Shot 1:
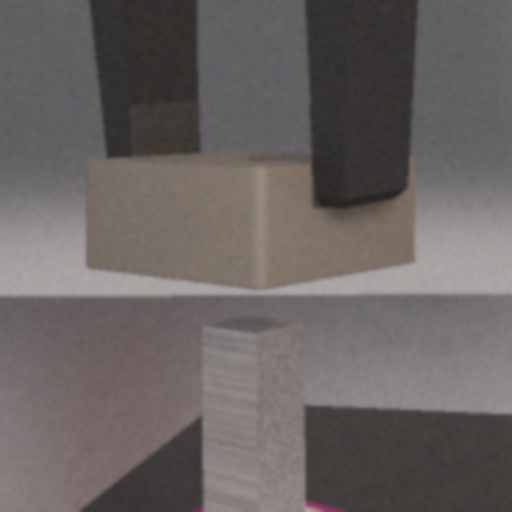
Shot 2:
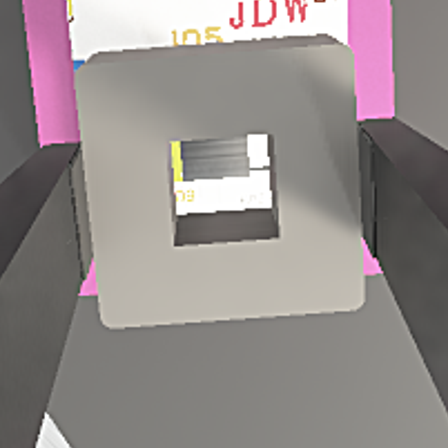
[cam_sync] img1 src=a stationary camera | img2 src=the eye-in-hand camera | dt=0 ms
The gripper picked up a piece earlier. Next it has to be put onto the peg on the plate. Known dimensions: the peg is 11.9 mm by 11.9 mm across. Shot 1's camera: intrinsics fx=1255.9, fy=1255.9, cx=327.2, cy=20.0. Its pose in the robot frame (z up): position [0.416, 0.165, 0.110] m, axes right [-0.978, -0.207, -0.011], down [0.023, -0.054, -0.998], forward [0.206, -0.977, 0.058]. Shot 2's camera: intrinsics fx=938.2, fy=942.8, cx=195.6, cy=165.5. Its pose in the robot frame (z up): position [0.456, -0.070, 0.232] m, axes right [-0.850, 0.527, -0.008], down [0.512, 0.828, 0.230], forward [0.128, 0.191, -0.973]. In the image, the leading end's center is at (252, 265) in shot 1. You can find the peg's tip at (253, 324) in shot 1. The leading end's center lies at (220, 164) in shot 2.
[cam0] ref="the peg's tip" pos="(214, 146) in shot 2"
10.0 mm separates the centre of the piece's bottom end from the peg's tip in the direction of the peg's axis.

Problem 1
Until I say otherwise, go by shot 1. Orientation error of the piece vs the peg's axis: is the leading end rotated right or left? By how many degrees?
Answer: 0°
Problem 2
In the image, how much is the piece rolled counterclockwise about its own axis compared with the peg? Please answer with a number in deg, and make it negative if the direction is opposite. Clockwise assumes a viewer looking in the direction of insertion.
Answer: 0
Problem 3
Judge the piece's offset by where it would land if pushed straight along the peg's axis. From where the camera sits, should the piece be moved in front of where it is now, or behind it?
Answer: behind
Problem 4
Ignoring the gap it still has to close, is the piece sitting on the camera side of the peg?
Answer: Yes
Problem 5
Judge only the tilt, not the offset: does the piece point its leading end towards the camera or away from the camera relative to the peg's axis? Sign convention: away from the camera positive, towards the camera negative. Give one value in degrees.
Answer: 0
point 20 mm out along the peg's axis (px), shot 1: (252, 203)
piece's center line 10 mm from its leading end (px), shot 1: (252, 204)
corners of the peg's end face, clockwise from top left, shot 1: (202, 325), (251, 315), (303, 322), (255, 333)
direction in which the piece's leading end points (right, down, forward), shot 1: [0.00, 1.00, -0.06]
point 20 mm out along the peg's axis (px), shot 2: (215, 173)
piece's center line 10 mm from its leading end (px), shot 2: (222, 178)
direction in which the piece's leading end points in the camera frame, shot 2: [0.00, -0.22, 0.98]
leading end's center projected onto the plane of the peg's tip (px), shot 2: (219, 151)
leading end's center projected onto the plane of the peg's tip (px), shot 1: (253, 325)
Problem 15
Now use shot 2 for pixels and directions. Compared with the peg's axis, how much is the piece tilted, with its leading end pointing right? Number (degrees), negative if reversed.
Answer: 0
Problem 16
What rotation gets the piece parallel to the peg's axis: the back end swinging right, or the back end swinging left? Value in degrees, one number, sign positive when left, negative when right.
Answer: 0
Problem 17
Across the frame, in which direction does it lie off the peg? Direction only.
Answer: right
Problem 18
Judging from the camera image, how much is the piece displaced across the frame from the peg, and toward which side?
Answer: 1.0 mm toward the right
